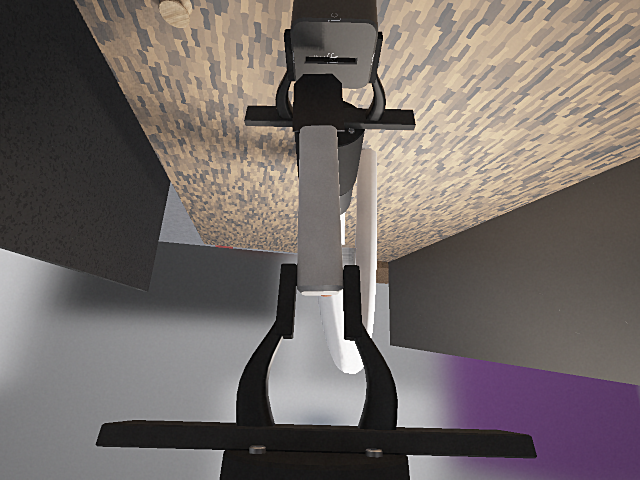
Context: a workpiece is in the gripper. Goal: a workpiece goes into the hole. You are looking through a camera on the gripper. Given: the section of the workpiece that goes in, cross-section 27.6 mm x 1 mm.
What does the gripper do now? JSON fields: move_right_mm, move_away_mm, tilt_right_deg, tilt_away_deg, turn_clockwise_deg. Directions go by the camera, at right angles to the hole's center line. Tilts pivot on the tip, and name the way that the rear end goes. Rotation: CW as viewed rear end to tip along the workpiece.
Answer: {"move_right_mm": 7.2, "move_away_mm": -4.0, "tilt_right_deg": -2, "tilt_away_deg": 0, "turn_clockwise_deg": 1}
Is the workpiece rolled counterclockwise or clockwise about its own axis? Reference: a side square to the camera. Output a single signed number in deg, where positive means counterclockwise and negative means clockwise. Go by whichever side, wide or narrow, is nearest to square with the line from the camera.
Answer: 1
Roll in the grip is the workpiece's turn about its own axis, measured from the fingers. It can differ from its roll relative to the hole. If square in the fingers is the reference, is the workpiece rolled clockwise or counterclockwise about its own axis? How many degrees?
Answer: counterclockwise, 1 degree
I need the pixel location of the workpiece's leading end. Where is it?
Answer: (317, 74)
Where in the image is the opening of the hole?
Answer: (330, 60)
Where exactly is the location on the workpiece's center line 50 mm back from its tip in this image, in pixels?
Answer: (318, 142)
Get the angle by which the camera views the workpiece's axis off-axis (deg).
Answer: 38 degrees
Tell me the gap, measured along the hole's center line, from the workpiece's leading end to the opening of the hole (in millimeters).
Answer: 6.6 mm
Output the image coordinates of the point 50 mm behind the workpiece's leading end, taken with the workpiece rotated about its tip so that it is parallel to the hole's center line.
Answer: (314, 142)
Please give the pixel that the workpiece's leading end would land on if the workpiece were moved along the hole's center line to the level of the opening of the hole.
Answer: (318, 66)
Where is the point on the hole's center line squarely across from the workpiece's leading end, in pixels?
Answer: (330, 68)
